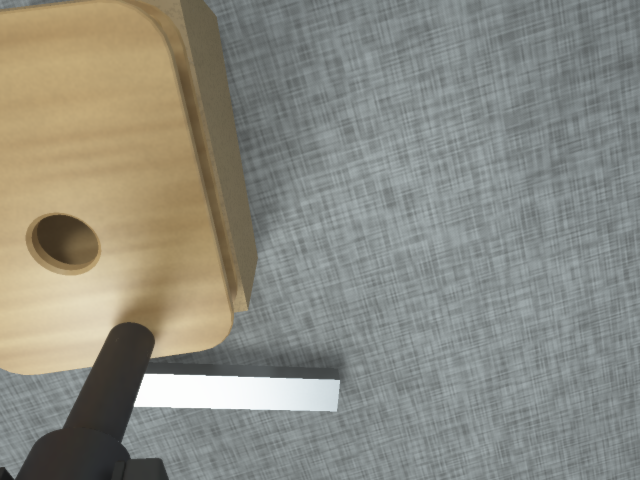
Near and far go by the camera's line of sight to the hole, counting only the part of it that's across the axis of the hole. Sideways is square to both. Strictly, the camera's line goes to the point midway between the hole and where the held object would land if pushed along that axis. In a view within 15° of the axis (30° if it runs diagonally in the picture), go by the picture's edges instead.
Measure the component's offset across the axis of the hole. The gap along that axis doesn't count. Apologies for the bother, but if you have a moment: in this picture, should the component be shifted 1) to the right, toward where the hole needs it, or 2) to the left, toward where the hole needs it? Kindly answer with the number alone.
2
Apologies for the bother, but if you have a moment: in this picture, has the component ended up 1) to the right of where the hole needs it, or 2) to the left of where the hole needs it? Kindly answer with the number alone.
1
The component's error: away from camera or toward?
Away from the camera.
